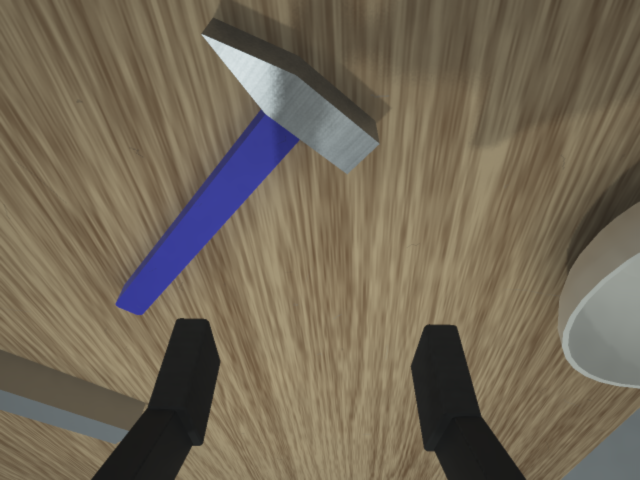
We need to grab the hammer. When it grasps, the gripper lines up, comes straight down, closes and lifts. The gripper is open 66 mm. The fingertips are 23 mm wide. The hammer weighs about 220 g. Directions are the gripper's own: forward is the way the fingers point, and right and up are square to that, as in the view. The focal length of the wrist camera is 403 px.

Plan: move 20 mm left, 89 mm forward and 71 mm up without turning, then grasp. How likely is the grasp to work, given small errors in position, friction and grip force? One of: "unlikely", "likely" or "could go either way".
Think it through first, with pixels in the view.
Open fingertips: (180, 23) and (359, 27)
Their height above the table: 10 mm
Way in: clear.
The fingers overlap it by 10 mm from their tips.
Width at the pads: 22 mm
Once gripped, the pads press on it about 15° from head-on.
Weight: about 220 g
Center of mass: (288, 124), 38 mm horizontally from the middle of where it's gripped
The pads can hold that.
Answer: likely
